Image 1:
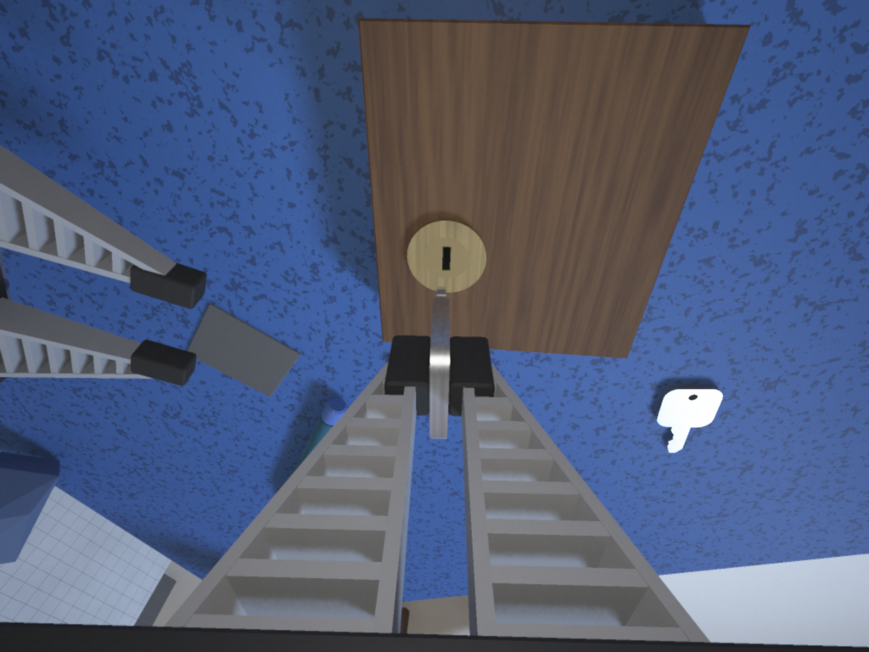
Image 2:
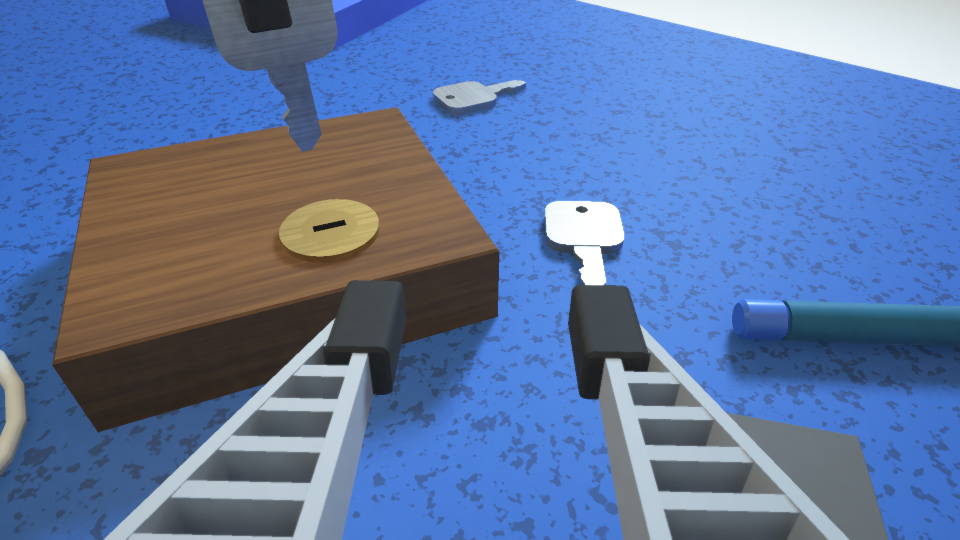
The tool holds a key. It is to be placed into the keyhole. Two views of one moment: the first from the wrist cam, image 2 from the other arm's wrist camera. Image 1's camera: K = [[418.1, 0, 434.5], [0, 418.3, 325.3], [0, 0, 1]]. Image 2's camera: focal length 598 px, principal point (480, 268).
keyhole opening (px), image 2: (329, 225)
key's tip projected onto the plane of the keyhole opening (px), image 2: (322, 227)
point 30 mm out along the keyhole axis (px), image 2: (307, 111)
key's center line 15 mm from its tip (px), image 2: (289, 82)
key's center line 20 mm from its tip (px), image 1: (440, 334)

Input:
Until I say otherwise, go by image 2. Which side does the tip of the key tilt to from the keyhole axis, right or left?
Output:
right

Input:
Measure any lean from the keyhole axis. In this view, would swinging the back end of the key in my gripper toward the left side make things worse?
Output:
Yes
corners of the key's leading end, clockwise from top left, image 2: (300, 147), (310, 145), (312, 149), (302, 151)
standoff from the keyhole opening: 21 mm
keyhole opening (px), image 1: (446, 258)

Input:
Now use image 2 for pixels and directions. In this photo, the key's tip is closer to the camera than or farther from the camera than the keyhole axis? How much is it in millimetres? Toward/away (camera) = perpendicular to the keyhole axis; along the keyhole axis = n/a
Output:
0 mm

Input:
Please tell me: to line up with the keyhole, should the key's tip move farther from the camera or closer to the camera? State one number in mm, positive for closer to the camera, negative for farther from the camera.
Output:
0

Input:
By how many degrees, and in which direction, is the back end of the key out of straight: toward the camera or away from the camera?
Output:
4°, away from the camera

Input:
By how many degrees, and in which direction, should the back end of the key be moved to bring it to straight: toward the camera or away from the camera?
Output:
4°, toward the camera
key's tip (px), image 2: (306, 148)
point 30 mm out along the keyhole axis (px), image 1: (438, 314)
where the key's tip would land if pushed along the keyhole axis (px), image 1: (446, 253)
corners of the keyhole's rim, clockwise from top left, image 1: (442, 246), (451, 246), (450, 270), (442, 270)
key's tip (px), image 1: (441, 290)

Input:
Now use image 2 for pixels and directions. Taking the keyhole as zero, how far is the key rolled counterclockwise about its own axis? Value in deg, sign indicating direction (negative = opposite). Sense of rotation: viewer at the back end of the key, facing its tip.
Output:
0

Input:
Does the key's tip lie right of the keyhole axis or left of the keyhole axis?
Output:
left

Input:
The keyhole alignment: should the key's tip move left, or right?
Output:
right

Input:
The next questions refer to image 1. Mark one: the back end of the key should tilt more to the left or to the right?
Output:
left

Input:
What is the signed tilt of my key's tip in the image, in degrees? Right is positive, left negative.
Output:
-4°
